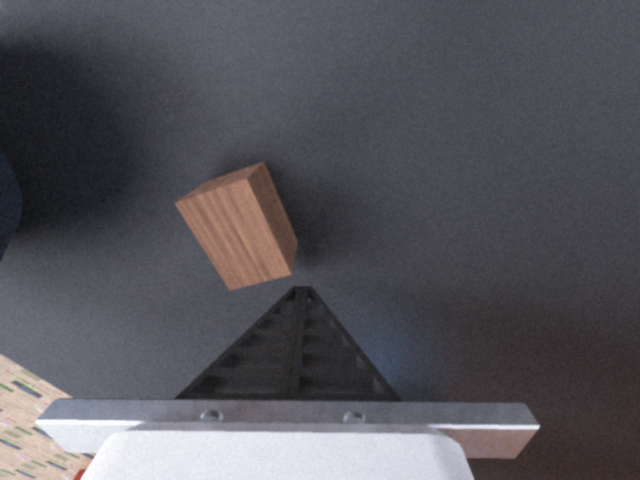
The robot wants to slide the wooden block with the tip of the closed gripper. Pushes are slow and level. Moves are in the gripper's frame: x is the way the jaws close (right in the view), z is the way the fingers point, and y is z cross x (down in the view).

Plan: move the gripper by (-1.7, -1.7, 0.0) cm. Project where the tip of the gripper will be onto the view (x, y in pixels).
(260, 258)

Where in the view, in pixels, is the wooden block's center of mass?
(247, 225)

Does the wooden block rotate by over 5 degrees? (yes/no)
yes
